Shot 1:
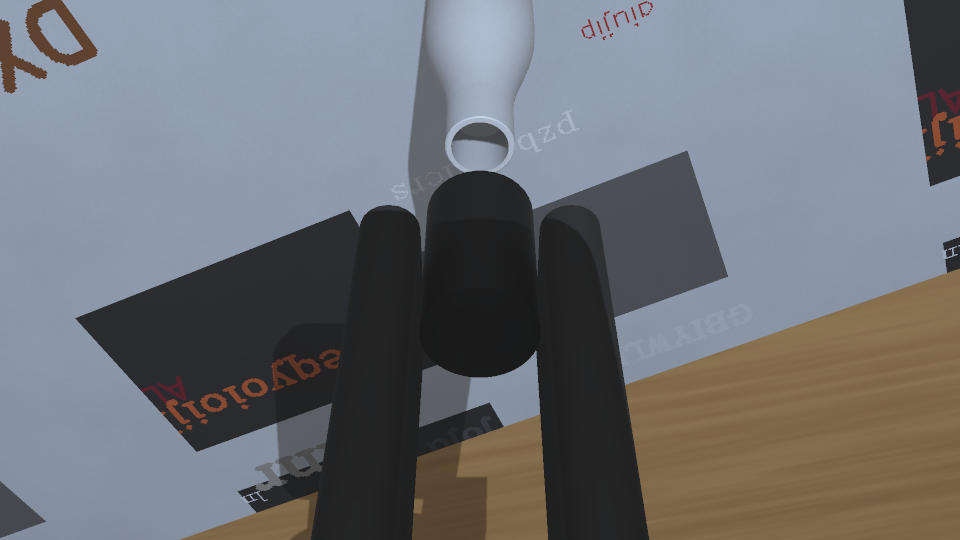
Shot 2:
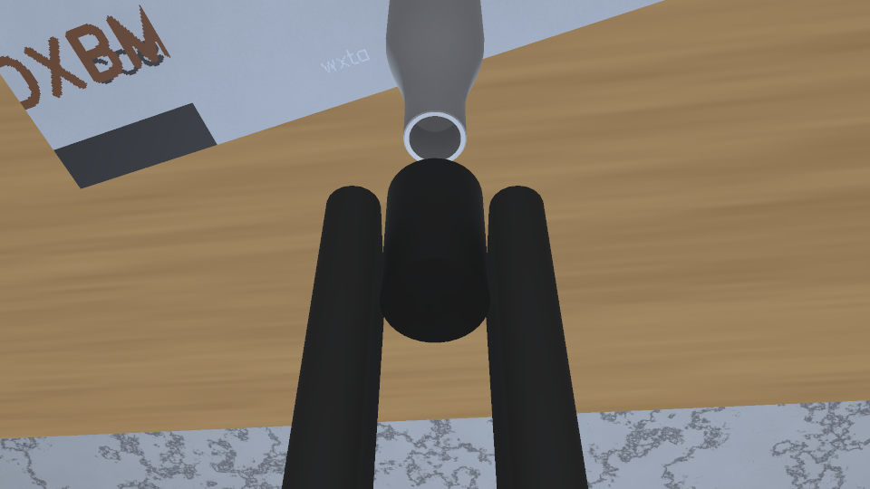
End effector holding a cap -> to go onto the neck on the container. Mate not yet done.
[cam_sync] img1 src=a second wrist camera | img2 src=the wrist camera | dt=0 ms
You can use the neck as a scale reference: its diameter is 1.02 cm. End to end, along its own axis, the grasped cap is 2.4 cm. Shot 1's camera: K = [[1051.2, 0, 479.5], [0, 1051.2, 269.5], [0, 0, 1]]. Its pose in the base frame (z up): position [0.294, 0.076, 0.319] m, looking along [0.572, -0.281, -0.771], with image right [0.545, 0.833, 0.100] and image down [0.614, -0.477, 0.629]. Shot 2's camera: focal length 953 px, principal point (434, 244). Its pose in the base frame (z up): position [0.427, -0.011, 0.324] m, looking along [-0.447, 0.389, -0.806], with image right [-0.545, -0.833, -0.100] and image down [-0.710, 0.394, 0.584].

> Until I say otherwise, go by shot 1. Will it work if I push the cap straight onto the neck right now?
Yes. It's lined up and straight, so slide it straight on.
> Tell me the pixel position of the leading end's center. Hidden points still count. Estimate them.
(480, 213)
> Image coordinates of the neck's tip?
(479, 147)
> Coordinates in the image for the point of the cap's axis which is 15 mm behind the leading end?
(480, 285)
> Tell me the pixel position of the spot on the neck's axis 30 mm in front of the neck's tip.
(479, 277)
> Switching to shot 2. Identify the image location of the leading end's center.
(434, 197)
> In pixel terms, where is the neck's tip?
(435, 138)
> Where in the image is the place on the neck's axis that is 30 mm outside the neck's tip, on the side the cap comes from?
(435, 250)
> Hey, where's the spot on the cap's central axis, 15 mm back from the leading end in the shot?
(434, 259)
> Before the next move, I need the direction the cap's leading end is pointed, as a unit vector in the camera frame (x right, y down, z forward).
[0.00, -0.59, 0.80]
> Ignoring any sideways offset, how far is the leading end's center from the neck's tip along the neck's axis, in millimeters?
16.8 mm
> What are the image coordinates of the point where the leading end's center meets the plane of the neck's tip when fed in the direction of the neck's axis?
(434, 140)
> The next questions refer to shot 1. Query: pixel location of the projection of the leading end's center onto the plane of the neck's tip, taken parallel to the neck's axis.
(480, 146)
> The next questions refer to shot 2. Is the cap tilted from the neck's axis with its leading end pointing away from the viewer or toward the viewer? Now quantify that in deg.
0°
